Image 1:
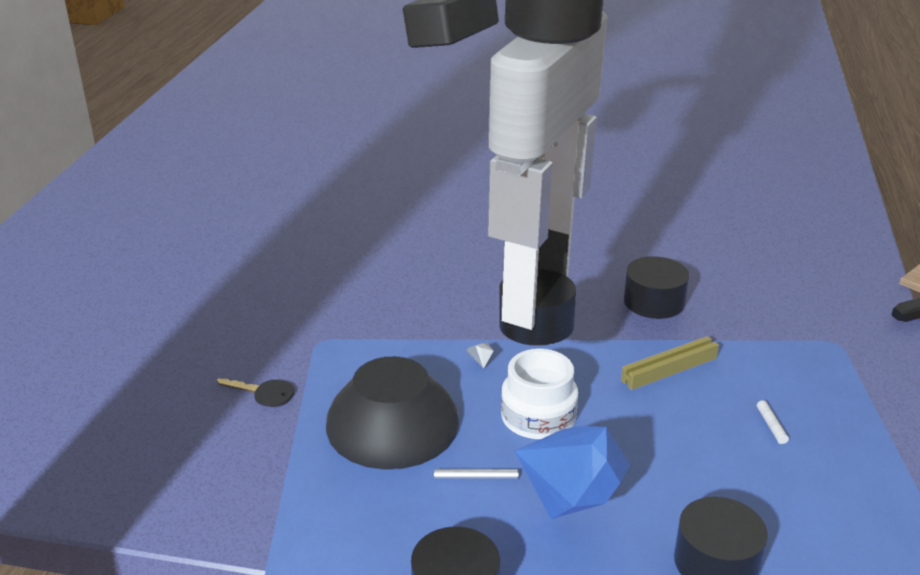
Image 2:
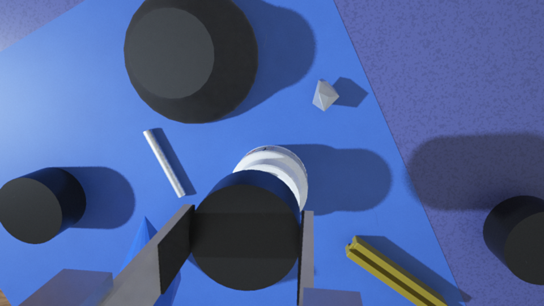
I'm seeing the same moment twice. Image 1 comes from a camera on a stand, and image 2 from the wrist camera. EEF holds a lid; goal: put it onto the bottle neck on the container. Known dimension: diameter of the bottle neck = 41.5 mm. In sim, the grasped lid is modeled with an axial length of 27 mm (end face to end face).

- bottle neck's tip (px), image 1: (541, 367)
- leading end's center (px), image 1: (536, 325)
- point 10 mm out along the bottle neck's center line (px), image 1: (541, 354)
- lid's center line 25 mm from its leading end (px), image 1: (537, 290)
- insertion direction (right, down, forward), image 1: [0.00, 0.84, 0.54]
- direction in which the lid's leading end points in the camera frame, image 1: [0.02, 0.86, 0.51]
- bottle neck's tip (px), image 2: (264, 200)
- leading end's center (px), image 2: (252, 216)
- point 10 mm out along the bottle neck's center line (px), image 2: (262, 206)
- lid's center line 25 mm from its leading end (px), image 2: (244, 237)
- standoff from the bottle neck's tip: 33 mm
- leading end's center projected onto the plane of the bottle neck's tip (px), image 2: (260, 193)
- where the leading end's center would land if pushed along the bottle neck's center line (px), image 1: (534, 367)
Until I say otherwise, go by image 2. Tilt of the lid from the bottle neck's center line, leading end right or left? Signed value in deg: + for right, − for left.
-1
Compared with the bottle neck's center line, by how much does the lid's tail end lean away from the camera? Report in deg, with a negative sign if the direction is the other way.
-2
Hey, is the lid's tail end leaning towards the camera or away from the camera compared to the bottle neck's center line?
towards
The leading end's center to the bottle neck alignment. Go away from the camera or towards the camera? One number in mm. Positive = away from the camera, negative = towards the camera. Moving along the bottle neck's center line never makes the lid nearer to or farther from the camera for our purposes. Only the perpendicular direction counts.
3
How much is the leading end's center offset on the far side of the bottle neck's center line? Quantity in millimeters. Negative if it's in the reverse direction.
-3
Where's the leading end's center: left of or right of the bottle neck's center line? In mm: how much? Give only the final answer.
left, 3 mm
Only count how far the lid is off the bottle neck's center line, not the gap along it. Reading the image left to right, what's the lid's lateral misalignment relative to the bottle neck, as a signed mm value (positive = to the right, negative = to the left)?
-3 mm
